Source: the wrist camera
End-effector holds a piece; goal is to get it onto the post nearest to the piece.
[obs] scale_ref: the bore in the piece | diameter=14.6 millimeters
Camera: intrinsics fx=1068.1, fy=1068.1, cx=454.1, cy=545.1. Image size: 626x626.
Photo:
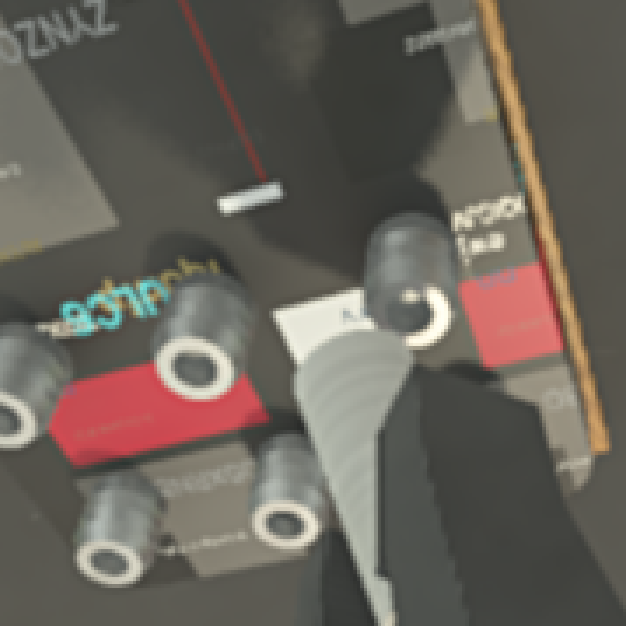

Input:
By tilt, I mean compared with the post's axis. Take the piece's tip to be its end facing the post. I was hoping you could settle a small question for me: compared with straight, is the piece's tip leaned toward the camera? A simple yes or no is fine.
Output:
Yes

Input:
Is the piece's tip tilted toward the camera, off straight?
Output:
Yes.

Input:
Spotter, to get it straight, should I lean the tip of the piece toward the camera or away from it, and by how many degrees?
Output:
Away from the camera, 7.4°

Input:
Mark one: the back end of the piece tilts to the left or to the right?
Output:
right

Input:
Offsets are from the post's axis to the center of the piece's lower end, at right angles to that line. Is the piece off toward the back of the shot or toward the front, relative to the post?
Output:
Toward the back

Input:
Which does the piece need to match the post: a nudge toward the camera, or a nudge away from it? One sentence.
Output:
It needs a nudge toward the camera.

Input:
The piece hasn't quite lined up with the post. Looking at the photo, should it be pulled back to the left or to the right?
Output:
It should be pulled back to the right.

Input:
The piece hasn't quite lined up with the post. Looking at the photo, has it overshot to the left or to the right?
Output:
It has overshot to the left.

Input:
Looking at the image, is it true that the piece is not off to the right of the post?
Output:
Yes
